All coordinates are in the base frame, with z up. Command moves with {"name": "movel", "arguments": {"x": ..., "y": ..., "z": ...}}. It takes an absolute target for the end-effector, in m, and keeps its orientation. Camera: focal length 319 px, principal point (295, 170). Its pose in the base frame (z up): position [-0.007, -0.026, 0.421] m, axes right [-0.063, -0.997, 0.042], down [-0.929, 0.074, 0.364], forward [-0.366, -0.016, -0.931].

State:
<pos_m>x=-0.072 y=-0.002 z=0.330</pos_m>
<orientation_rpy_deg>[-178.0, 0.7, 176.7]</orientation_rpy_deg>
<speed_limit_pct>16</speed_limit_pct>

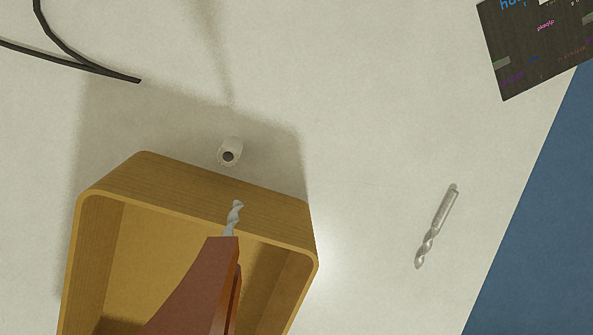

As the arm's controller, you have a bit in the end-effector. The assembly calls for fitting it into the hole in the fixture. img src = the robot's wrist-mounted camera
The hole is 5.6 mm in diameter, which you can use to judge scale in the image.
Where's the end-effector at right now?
x=-0.072 y=-0.002 z=0.330

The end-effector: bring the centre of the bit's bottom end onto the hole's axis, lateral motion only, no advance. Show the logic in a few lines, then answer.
Now at x=-0.072 y=-0.002 z=0.330
Move by x=0.014 y=0.007 z=0.000
x: -0.072 + 0.014 = -0.058
y: -0.002 + 0.007 = 0.005
z: 0.330 + 0.000 = 0.330
Final answer: {"name": "movel", "arguments": {"x": -0.058, "y": 0.005, "z": 0.330}}

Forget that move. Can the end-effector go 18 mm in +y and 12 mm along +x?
{"name": "movel", "arguments": {"x": -0.060, "y": 0.016, "z": 0.330}}

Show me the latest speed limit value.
16%
